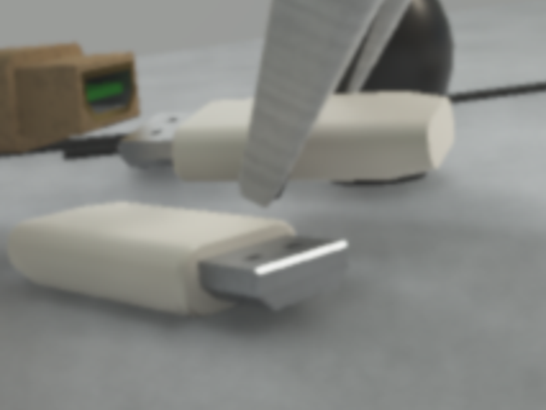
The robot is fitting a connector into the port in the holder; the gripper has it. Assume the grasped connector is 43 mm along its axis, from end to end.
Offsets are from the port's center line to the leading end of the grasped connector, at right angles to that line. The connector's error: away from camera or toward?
Away from the camera.
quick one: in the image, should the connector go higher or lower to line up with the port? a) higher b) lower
a
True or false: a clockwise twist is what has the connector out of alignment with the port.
False
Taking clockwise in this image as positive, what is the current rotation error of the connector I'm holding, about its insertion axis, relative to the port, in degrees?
-8.5°
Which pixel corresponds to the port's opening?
[110, 91]
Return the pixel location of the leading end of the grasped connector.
[140, 142]
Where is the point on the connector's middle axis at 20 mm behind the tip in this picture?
[270, 138]
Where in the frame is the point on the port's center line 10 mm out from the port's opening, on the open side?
[173, 88]
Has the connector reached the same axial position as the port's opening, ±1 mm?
No
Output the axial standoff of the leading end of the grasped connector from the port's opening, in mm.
2.5
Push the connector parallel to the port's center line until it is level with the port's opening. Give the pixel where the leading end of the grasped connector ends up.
[124, 142]
